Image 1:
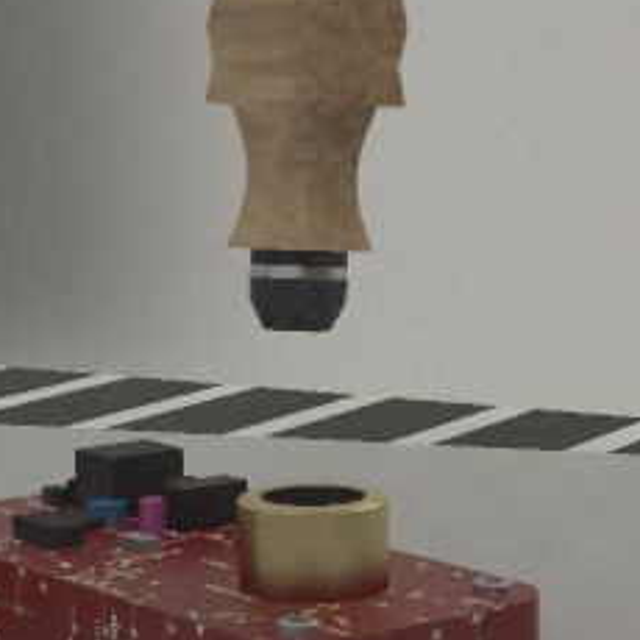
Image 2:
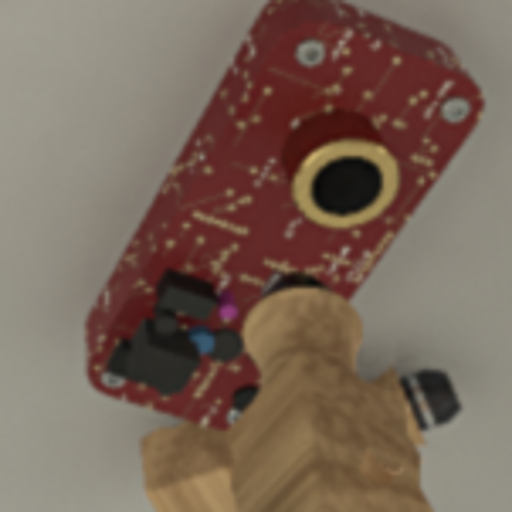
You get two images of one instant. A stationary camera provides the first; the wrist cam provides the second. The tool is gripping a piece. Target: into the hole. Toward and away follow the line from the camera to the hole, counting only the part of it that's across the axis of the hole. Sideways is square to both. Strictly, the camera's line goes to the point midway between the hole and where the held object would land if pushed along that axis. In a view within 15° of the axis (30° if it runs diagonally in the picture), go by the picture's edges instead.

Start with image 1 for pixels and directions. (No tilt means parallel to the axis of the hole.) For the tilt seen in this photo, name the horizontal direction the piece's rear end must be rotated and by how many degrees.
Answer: Left, 3°
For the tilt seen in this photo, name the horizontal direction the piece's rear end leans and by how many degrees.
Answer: Right, 3°
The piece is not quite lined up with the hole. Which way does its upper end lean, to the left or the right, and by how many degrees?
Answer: To the right, 3°
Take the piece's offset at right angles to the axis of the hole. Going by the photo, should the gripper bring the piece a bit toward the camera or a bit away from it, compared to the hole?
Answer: A bit toward the camera, 12.7 mm.
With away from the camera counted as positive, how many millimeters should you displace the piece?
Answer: -12.7 mm
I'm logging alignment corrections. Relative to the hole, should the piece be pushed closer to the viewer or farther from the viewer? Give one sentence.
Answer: It should be pushed closer to the viewer.
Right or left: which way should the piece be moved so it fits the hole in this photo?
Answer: right
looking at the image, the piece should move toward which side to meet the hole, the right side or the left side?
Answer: the right side
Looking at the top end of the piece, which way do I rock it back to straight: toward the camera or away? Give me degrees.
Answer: Toward the camera, 5°
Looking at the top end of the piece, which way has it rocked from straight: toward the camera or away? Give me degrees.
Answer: Away from the camera, 5°
